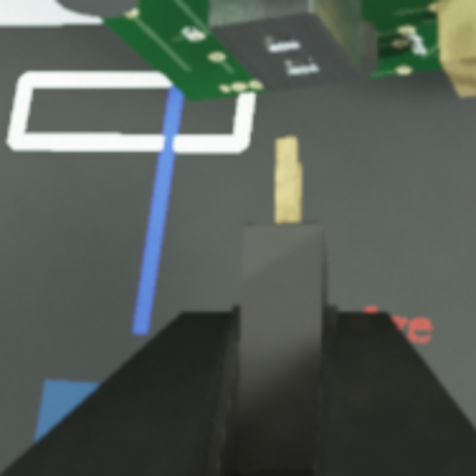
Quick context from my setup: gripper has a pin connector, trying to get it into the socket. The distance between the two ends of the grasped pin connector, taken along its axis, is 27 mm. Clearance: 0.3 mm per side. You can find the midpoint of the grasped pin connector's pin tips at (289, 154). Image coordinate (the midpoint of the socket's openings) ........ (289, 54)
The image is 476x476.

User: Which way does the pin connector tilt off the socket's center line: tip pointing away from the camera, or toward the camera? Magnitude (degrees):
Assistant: Away, 3°

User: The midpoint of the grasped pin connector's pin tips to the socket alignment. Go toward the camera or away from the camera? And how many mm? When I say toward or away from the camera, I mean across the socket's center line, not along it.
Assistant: Toward, 0.2 mm

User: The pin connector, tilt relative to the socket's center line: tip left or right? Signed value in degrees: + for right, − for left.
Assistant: 1

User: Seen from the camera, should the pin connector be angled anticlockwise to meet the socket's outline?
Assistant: Yes

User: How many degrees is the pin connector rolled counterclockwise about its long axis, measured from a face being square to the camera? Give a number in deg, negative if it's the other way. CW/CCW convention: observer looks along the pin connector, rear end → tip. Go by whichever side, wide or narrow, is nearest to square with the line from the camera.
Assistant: 4

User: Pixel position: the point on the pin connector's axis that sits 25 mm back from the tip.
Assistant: (284, 455)

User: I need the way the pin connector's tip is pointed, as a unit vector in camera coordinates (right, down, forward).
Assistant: [-0.01, -0.94, 0.35]

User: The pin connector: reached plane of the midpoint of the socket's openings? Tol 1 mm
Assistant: No

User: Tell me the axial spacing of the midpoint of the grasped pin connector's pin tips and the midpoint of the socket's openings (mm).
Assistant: 9.0 mm

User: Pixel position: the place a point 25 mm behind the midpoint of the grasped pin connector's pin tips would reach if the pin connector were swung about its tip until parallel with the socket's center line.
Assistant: (290, 458)

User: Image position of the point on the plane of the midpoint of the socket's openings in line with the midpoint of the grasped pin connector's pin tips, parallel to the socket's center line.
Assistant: (289, 55)

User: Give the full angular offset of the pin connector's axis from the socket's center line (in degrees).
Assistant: 4°
